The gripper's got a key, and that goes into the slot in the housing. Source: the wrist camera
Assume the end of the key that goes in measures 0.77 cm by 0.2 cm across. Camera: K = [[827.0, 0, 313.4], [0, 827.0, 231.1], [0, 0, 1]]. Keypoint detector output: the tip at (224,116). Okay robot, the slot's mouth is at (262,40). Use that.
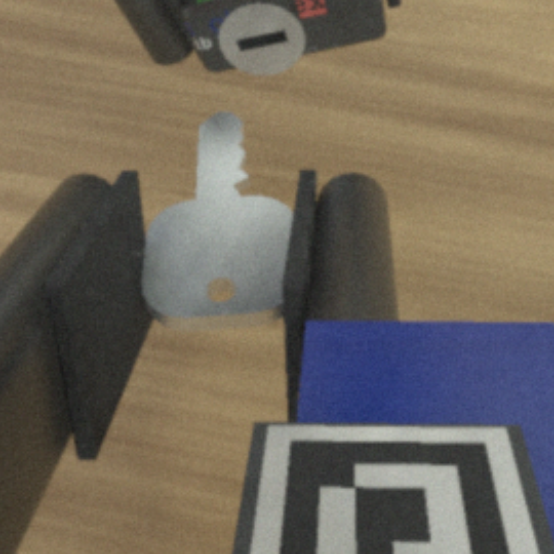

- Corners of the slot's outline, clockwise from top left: (235,39), (284,29), (288,41), (240,51)
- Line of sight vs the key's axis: 40 degrees
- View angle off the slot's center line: 36 degrees
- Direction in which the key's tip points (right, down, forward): [-0.06, -0.74, 0.67]
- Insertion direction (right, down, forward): [-0.01, -0.75, 0.66]
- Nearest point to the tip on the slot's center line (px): (260,73)
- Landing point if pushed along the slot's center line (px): (227,83)
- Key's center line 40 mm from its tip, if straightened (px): (205,321)
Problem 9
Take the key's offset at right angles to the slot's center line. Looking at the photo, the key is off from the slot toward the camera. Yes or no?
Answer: No
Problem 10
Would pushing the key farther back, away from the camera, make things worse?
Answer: Yes
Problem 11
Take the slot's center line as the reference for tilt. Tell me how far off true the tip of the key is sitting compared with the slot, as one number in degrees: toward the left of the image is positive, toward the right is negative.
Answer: 3°
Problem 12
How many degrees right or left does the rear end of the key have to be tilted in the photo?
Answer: 3° left.
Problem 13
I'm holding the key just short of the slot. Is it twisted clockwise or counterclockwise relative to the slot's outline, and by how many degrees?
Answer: Clockwise, 12 degrees.
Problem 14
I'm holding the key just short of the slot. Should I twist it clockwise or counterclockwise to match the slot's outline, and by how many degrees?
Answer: Counterclockwise, 12 degrees.
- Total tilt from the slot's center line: 3 degrees
